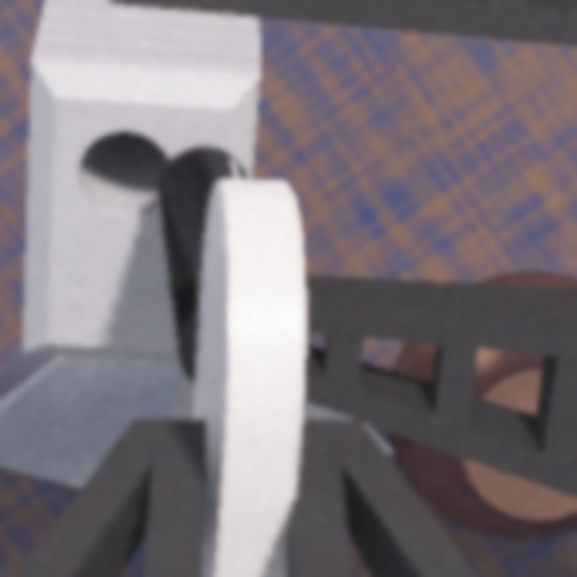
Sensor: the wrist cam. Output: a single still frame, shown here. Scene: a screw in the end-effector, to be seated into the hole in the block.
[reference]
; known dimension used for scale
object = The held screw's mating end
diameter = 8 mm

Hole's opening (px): [125, 174]
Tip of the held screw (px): [202, 185]
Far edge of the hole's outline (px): [122, 218]
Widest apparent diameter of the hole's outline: 95 px
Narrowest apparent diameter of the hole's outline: 87 px
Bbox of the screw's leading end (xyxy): [158, 144, 246, 225]
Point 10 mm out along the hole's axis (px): [119, 221]
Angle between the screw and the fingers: 5 deg
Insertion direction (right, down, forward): [-0.01, -0.46, 0.89]
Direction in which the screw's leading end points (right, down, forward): [-0.09, -0.45, 0.89]
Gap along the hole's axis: 3.2 mm
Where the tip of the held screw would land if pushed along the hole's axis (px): [203, 170]
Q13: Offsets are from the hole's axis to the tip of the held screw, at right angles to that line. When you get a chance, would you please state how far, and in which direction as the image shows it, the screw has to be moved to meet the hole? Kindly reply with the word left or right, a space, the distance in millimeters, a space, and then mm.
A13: left 6.8 mm
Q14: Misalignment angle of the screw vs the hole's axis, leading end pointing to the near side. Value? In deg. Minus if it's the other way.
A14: -1
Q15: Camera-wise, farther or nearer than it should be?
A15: Nearer
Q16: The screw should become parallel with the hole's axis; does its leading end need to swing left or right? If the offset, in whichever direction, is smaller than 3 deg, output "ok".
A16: Right
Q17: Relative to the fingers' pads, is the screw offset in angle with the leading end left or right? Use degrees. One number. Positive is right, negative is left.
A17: -5
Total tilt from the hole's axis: 5 deg
